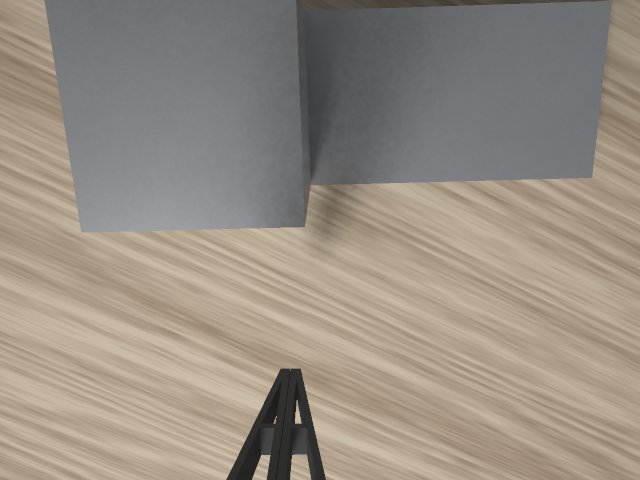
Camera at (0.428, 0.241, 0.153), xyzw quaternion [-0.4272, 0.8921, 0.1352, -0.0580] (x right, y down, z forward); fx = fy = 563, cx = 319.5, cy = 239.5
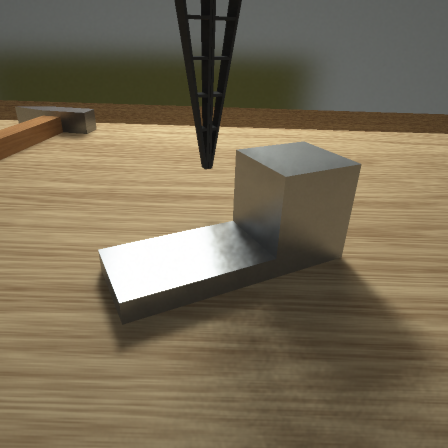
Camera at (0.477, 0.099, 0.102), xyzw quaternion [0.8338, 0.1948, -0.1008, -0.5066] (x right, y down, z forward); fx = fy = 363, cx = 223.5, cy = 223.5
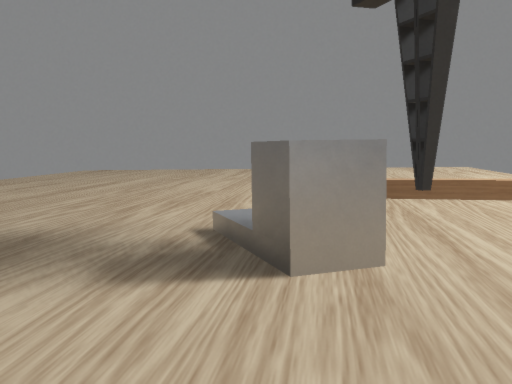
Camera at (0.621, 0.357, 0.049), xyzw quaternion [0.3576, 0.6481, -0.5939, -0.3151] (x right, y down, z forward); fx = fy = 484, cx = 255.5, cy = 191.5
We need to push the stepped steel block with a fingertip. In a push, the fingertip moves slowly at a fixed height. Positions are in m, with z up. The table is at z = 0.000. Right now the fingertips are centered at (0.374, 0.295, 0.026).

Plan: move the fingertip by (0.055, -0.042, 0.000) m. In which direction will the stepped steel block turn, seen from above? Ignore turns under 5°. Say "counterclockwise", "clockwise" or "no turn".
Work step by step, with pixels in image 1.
The push goes from (290, 377) to (278, 100).
In image 1, it goes mostly up.
The center of mass is at (279, 104).
The push's line passes through the center of mass.
Pushing up, through the center of mass, slides it with almost no turn.
Answer: no turn
